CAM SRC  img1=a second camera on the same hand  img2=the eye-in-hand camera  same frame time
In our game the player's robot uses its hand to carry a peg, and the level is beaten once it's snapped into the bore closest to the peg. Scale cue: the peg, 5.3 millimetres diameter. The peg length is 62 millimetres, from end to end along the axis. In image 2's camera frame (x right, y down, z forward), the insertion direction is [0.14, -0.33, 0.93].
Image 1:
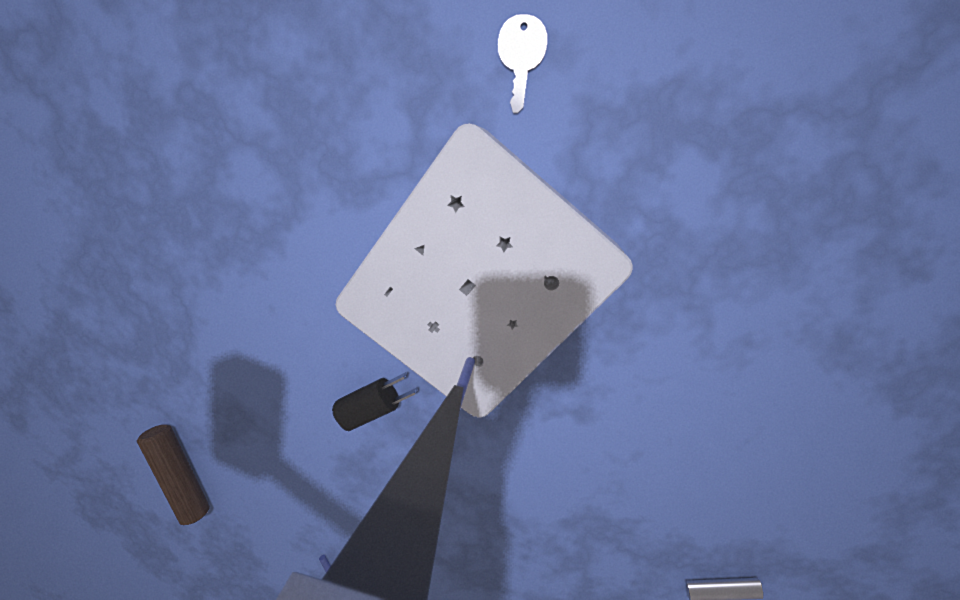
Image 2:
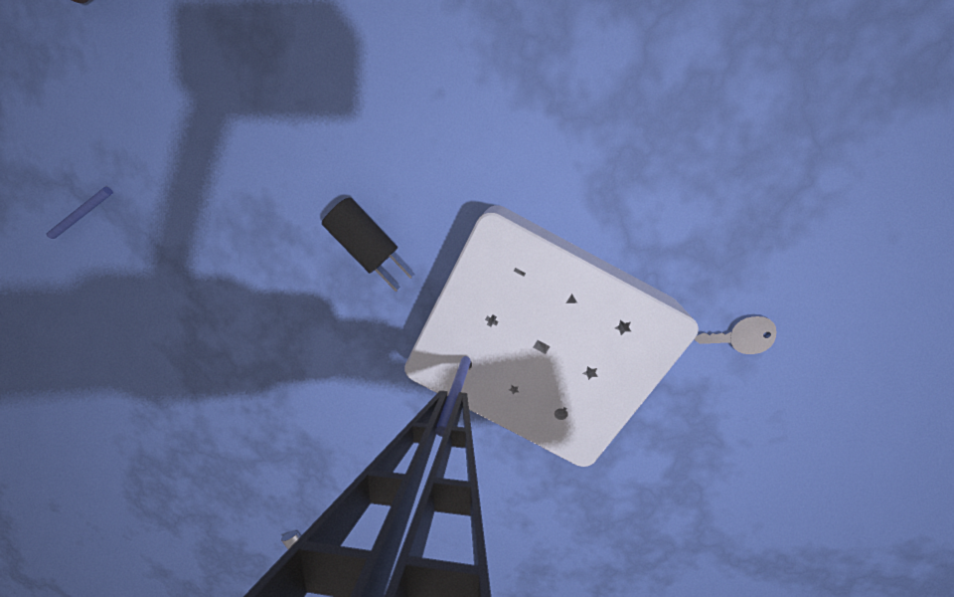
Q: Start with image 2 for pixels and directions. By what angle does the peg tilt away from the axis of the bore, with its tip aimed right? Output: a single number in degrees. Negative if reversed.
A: 0
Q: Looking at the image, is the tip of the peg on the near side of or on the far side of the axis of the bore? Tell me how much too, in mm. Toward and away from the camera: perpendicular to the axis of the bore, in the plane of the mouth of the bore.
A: 4 mm to the near side
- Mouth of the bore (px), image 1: [477, 361]
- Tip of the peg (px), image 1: [470, 361]
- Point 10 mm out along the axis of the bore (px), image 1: [474, 370]
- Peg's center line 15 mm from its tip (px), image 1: [465, 375]
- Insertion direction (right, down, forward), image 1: [0.14, -0.34, 0.93]
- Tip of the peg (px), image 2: [466, 360]
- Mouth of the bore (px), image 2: [466, 364]
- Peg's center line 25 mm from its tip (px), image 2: [457, 384]
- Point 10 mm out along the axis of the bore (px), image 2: [463, 373]
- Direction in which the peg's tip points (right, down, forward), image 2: [0.14, -0.33, 0.93]
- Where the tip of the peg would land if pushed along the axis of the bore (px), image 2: [466, 358]
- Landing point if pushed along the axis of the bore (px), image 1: [470, 359]
